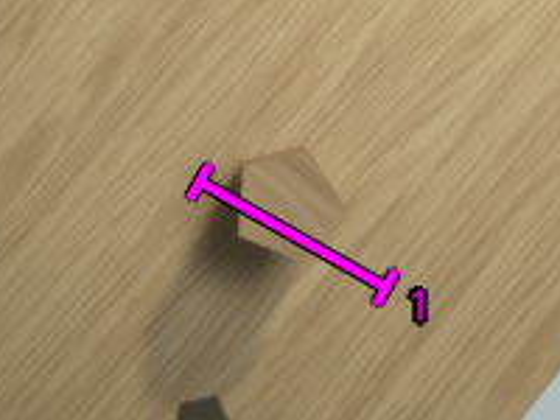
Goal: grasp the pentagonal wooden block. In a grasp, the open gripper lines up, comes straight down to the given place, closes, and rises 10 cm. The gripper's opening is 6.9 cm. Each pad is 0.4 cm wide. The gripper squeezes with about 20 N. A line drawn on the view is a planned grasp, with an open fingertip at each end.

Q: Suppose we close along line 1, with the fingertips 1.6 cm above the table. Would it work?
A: Yes.
